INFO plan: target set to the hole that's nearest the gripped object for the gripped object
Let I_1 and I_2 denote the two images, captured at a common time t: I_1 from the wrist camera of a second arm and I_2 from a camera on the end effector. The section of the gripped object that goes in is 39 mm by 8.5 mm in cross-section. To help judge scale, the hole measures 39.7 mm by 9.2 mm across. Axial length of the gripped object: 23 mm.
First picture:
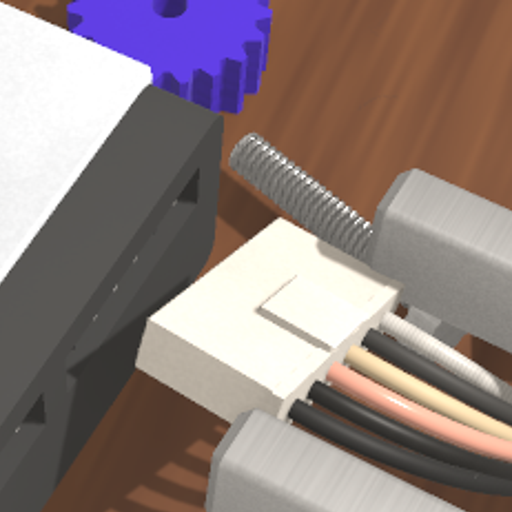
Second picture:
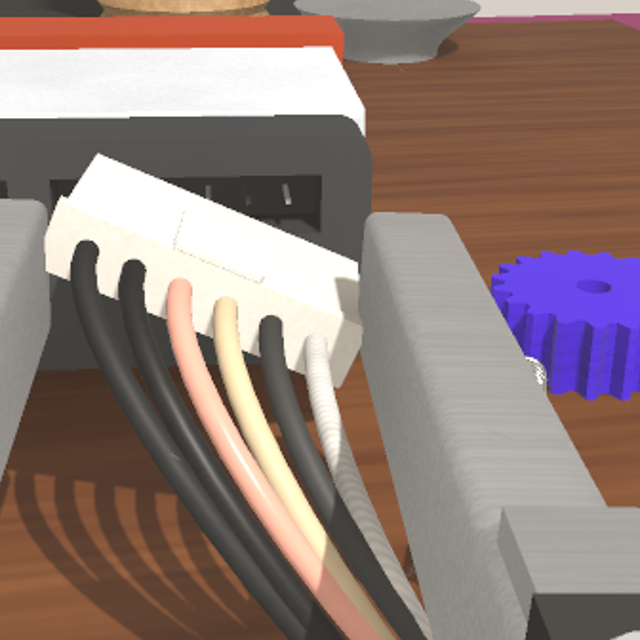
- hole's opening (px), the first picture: (134,277)
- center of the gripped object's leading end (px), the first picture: (209,287)
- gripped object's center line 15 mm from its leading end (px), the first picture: (294,335)
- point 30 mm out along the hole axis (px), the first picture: (315,362)
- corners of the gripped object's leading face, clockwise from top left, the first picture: (147,317), (278,216), (263,261), (133,365)
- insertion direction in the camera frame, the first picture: [-0.87, -0.45, 0.23]
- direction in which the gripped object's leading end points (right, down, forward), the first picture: [-0.81, -0.52, 0.27]
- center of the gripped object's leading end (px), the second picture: (218,234)
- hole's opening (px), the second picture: (187,207)
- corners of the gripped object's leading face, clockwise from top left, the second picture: (97,152), (357,261), (332,312), (77,207)
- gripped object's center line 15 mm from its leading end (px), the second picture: (208,274)
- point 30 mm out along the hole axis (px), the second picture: (185,285)
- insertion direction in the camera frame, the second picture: [-0.08, -0.39, 0.92]
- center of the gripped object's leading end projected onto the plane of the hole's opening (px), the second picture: (217,210)
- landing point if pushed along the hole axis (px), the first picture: (149,259)
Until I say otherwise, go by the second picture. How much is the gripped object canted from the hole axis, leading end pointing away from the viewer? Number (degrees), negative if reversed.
0.2
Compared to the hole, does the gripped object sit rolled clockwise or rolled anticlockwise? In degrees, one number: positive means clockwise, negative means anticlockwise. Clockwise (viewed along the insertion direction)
23.4
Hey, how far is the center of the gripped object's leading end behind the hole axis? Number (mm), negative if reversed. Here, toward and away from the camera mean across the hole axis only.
0.6
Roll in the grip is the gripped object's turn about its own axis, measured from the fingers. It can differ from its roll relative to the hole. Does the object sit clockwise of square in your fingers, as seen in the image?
Yes
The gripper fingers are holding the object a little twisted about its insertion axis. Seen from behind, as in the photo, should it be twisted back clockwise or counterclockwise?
Counterclockwise
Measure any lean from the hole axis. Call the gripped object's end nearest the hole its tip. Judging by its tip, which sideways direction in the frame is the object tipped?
Right
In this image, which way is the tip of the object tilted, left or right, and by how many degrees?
Right, 5.4 degrees
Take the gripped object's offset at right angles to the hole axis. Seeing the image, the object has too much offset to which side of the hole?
The right
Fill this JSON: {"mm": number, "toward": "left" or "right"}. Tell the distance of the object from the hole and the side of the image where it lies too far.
{"mm": 4.4, "toward": "right"}
